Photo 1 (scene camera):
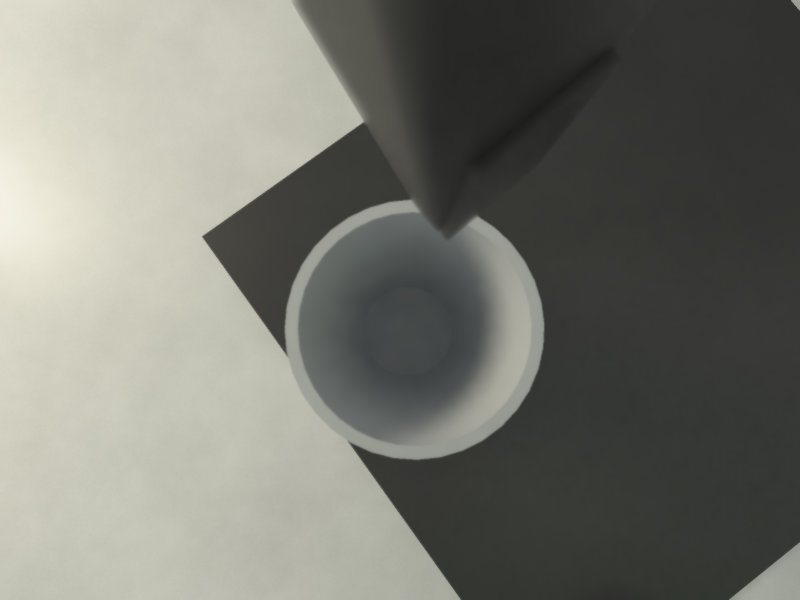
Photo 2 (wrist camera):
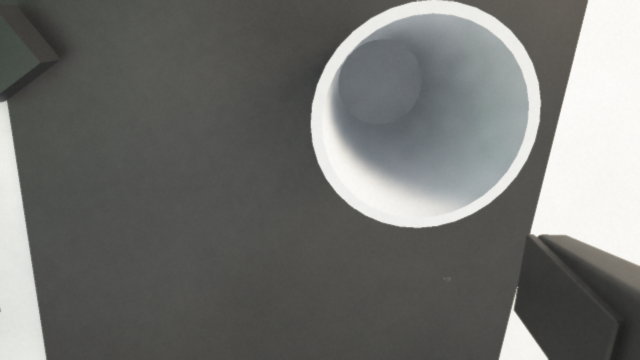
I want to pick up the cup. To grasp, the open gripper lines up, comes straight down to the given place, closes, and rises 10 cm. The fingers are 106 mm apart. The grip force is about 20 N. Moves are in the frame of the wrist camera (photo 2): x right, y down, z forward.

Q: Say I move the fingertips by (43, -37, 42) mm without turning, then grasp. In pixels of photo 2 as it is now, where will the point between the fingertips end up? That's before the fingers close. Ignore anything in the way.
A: (424, 116)

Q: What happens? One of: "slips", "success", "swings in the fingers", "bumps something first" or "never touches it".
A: never touches it
